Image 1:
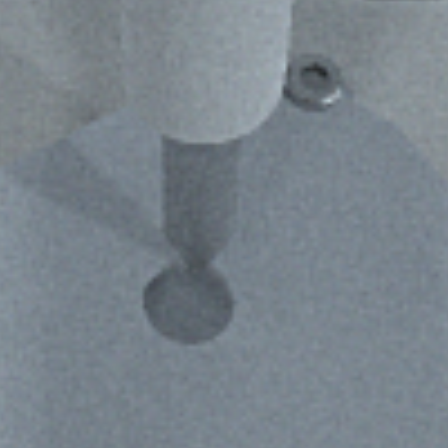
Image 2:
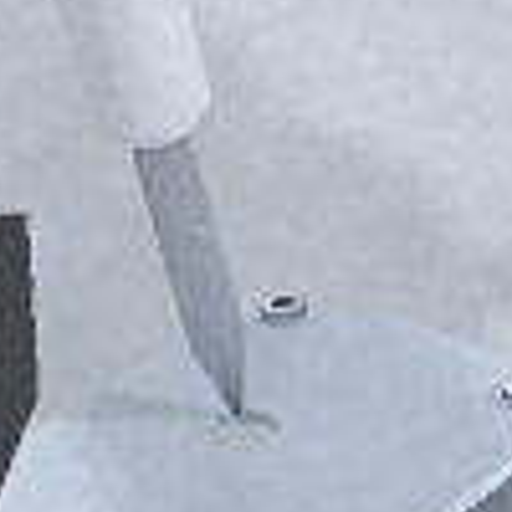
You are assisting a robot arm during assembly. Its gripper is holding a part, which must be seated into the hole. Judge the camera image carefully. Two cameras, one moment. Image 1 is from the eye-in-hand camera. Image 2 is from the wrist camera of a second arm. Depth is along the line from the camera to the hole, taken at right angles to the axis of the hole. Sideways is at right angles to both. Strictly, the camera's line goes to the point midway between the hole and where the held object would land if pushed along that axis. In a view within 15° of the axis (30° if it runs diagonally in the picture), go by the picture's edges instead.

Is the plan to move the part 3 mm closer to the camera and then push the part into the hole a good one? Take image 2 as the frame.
No. Tilt the part's upper end 7 degrees right, pivoting on its tip. Then make that move, and slide it straight in.
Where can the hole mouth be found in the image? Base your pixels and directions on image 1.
[188, 301]
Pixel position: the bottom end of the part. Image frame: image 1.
[197, 269]
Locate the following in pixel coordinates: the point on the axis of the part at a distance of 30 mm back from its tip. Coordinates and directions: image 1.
[203, 93]
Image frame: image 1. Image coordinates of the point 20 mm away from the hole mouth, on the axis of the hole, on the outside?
[223, 204]
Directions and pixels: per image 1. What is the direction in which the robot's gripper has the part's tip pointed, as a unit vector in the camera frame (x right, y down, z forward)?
[0.06, 0.45, 0.89]
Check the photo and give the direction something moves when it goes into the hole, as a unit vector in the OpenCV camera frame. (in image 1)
[-0.06, 0.41, 0.91]
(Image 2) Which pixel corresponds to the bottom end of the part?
[239, 414]
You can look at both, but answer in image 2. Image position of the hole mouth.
[239, 430]
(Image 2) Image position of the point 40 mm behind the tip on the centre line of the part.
[131, 42]
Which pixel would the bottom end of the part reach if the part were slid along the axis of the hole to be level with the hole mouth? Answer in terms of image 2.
[239, 415]
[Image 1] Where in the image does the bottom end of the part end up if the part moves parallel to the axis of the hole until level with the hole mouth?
[197, 270]
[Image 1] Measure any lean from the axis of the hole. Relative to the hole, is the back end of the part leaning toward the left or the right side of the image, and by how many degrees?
Toward the left side, 7 degrees
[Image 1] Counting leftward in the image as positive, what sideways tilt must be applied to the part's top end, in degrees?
-7°
